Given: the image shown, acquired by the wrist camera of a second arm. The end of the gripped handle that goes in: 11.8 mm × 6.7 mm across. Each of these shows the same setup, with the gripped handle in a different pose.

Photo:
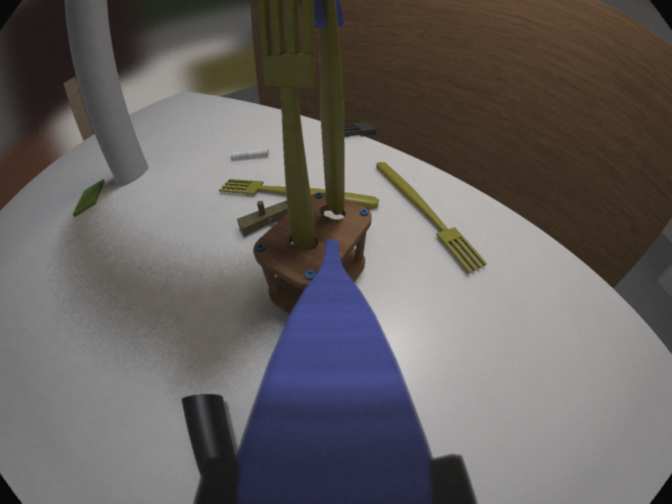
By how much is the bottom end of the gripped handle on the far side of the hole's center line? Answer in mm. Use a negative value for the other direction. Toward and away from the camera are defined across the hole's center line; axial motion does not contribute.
-0.7

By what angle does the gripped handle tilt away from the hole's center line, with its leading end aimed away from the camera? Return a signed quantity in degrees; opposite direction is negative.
3

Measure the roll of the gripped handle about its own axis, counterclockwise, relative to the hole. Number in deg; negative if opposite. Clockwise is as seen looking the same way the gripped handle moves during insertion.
-28

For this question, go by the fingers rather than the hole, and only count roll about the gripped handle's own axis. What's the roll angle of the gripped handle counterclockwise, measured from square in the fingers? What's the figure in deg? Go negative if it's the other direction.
-28

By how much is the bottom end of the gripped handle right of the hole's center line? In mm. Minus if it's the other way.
1.5
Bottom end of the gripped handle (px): [335, 210]
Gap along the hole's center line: 1.3 mm

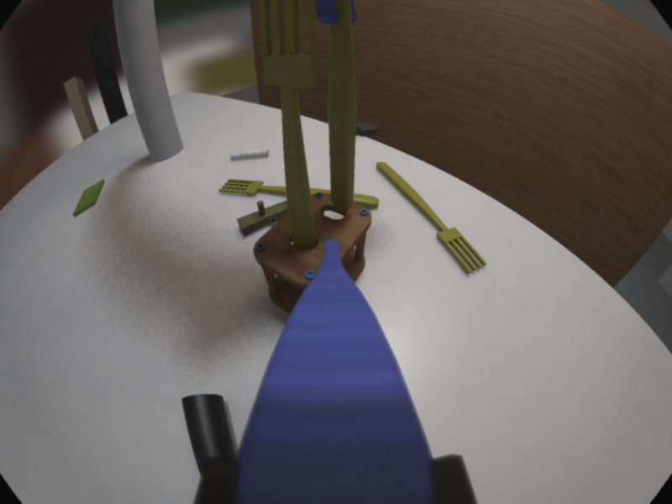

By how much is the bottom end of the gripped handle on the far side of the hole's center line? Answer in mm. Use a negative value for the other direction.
-0.8

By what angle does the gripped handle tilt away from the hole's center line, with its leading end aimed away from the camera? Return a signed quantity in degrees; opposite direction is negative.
-1

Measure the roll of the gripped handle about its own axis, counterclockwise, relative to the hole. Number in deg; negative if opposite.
-3

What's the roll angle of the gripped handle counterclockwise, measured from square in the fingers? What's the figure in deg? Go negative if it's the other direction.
8

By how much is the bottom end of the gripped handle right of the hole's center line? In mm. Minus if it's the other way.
4.8
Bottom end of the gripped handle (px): [342, 208]
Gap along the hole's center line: 2.9 mm

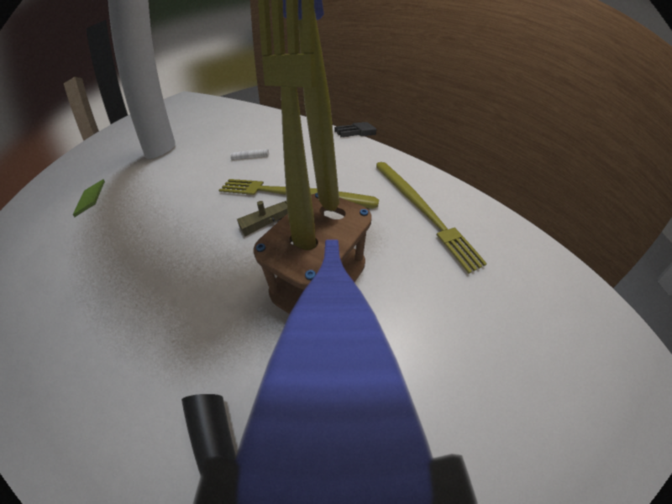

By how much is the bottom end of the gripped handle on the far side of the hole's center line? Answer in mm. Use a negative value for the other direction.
-3.9

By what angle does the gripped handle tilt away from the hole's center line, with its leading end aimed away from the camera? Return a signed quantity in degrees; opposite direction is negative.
-4

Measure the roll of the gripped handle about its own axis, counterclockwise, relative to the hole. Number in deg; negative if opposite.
-16

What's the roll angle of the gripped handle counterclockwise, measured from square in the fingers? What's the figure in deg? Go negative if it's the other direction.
-6

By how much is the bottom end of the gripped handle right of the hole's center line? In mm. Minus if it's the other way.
-1.3
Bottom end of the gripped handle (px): [329, 207]
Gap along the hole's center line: 5.6 mm

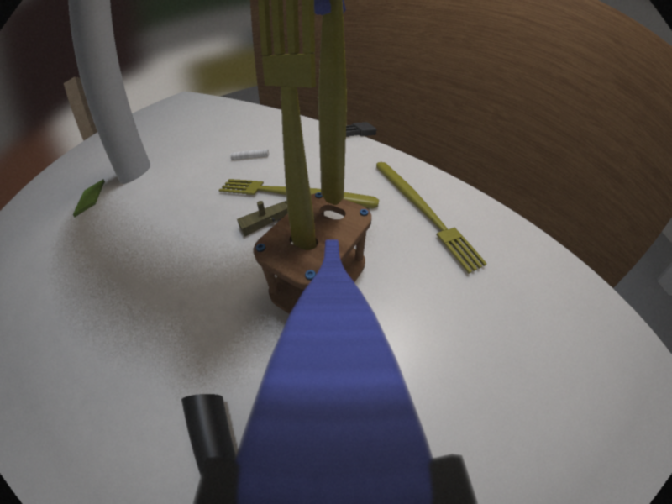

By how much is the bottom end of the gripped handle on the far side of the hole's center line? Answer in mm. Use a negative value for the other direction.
0.0

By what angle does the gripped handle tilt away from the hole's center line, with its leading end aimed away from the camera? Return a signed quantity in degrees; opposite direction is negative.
0

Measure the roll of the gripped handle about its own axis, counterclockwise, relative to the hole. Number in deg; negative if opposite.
0

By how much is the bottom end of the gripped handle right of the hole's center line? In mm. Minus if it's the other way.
0.0
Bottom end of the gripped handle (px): [332, 201]
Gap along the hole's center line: 6.6 mm

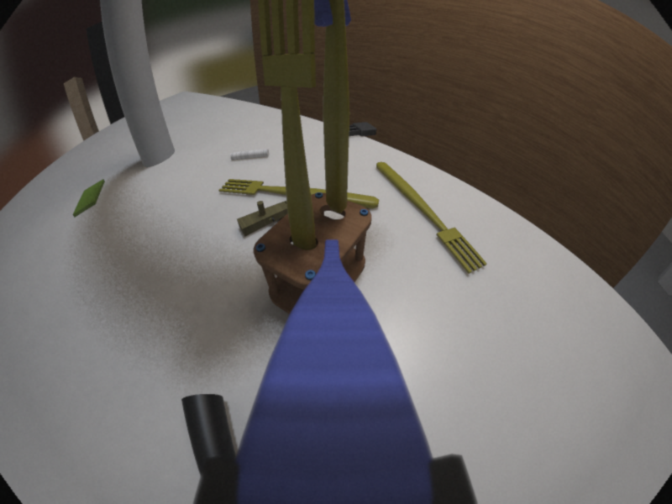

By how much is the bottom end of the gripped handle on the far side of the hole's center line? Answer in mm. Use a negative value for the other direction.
-0.4

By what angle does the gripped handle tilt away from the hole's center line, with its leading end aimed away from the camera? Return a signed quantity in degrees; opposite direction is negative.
2

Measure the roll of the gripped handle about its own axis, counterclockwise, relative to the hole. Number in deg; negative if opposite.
-14

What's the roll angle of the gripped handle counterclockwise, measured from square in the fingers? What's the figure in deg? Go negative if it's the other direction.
-6

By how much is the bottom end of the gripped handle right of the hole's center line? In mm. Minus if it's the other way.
2.0
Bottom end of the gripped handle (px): [336, 209]
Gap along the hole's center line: 1.8 mm

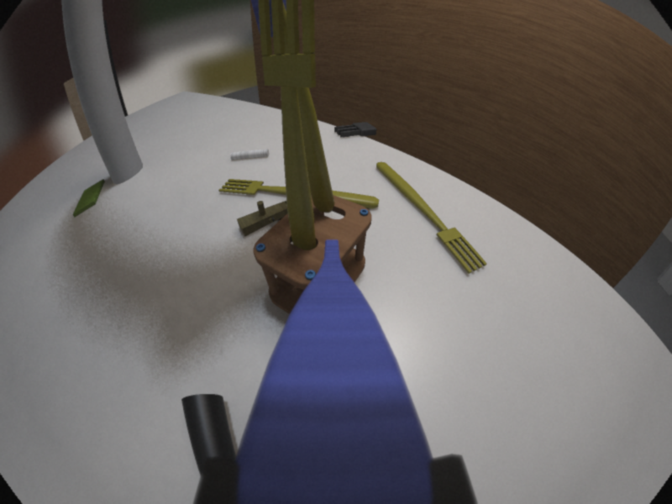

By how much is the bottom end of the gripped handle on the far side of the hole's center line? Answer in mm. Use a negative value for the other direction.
0.6

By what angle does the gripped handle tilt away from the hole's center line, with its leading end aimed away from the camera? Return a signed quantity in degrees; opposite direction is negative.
-2

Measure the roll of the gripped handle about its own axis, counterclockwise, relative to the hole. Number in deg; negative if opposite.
0

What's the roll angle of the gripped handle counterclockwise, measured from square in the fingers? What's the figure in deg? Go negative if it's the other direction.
0

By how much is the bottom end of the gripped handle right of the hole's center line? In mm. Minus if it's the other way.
-3.5
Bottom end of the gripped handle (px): [325, 210]
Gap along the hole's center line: 0.7 mm

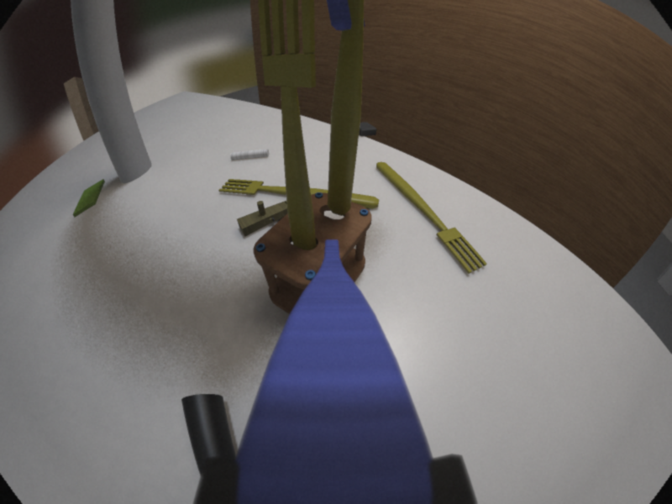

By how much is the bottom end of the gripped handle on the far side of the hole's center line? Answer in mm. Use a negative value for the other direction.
-0.8

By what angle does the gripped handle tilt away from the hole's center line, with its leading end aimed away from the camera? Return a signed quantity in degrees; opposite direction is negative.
0

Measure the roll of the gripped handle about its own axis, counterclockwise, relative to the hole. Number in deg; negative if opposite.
11

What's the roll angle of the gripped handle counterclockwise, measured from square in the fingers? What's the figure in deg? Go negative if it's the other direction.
10

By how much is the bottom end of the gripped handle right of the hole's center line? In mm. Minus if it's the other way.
3.0
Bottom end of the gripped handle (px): [338, 212]
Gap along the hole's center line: 0.3 mm

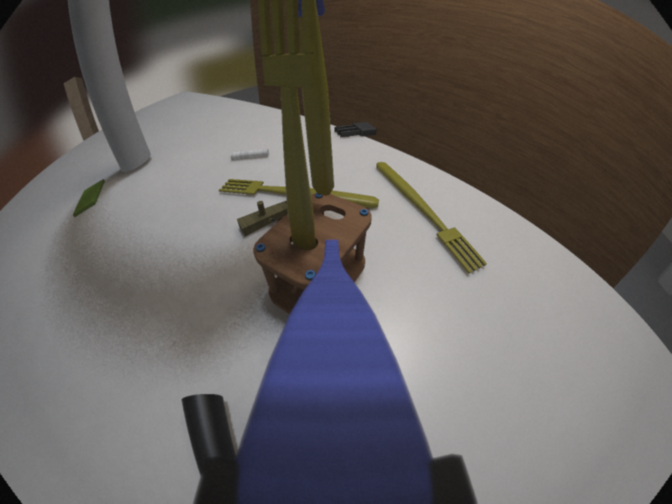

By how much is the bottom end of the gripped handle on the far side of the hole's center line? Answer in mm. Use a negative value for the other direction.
3.3

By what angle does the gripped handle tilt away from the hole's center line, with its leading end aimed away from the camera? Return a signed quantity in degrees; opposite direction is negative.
-10

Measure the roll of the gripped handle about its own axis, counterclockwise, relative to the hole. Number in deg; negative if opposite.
1

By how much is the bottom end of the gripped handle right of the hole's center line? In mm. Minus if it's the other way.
-4.2
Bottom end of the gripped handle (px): [323, 193]
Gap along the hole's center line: 9.3 mm
